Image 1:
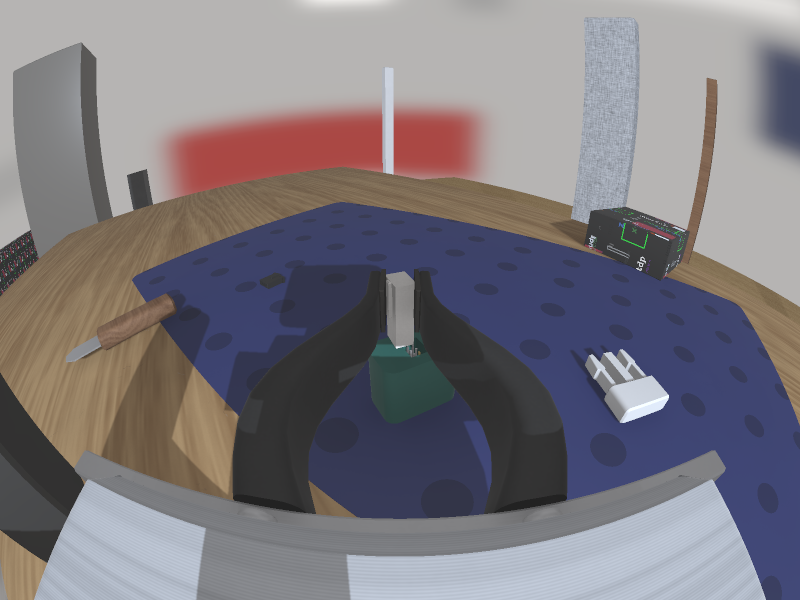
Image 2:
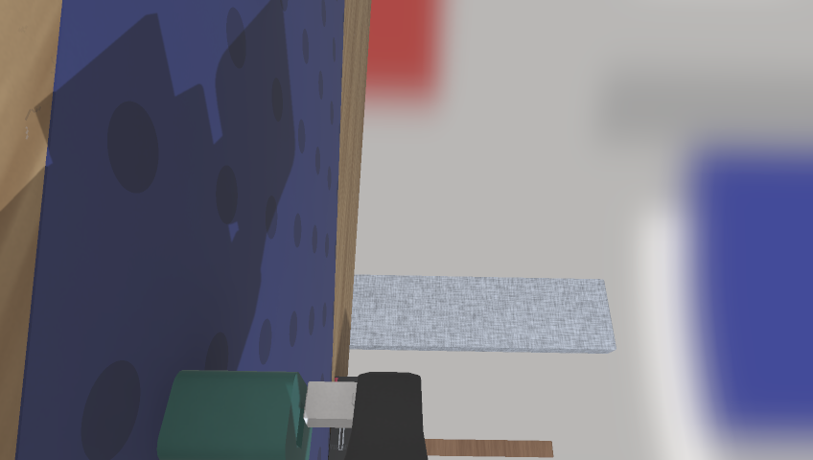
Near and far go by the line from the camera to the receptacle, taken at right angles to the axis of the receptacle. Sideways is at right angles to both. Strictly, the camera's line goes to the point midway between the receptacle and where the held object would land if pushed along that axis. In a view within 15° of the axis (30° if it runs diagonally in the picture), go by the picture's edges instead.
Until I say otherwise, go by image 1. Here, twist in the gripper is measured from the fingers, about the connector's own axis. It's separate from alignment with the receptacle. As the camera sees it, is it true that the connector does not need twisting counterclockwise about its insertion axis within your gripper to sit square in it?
Yes

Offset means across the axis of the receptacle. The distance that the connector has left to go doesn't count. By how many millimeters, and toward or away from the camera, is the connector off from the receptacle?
2.3 mm away from the camera.

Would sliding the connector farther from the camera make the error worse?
Yes

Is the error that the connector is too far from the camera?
Yes

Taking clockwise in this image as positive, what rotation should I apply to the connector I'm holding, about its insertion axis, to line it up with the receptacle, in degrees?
-7°

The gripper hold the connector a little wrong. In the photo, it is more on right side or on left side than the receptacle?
Left side
